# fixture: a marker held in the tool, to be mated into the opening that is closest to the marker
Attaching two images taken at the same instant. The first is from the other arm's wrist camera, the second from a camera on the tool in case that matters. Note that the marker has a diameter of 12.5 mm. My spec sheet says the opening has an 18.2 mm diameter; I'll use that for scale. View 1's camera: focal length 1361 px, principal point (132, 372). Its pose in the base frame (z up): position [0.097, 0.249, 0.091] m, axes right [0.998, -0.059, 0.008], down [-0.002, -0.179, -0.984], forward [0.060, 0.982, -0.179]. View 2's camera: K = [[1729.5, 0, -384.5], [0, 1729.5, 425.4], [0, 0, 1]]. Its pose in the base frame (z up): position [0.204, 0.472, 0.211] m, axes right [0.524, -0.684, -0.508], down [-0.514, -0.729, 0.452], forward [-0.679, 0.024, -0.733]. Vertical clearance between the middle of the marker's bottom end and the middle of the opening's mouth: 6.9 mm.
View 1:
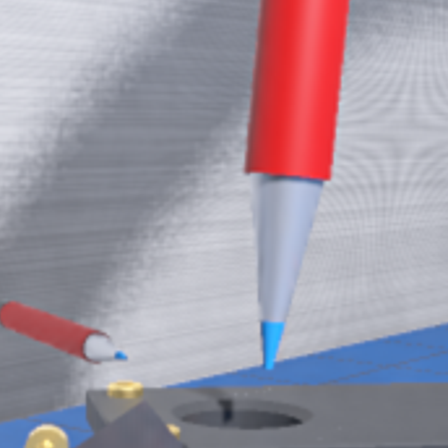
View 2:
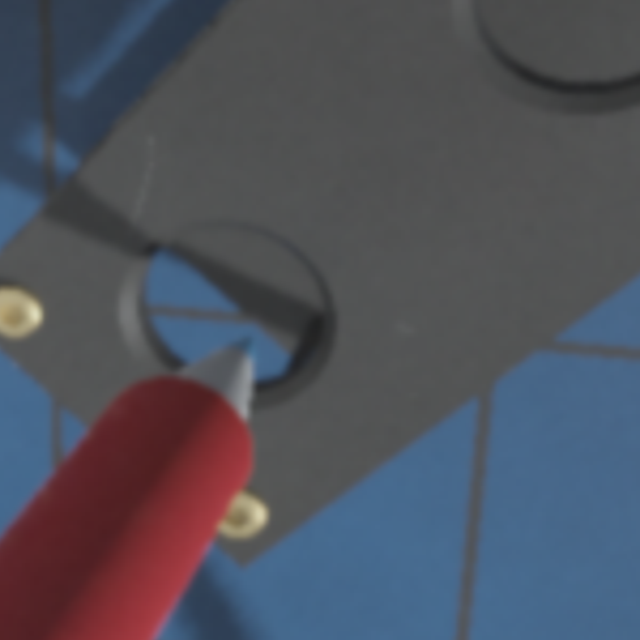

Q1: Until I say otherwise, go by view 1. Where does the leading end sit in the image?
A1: (268, 368)
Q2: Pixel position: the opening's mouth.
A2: (241, 413)
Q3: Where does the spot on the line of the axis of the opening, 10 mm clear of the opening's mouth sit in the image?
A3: (243, 345)
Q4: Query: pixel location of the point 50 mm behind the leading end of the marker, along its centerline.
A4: (303, 13)
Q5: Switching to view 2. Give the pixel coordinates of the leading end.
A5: (247, 342)
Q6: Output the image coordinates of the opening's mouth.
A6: (224, 318)
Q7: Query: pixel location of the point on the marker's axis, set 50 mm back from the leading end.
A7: (94, 560)
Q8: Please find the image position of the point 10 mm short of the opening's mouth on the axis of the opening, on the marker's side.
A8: (198, 361)
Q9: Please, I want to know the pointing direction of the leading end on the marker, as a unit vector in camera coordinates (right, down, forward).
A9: [0.51, -0.35, 0.78]
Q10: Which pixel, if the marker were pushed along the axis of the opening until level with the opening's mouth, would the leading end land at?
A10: (264, 312)
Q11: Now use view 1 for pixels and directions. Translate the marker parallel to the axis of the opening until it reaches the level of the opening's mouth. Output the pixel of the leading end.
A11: (266, 415)
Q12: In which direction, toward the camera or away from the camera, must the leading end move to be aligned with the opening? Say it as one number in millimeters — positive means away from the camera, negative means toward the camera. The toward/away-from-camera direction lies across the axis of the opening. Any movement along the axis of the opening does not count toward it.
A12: 1.3
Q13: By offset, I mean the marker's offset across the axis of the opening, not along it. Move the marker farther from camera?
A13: Yes
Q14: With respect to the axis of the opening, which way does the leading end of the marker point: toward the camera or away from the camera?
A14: Toward
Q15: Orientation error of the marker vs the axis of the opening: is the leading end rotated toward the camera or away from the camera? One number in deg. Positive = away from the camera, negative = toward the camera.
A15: -5
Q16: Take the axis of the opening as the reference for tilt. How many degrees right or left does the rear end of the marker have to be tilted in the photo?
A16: 4° left.
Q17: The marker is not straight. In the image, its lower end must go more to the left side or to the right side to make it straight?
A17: right
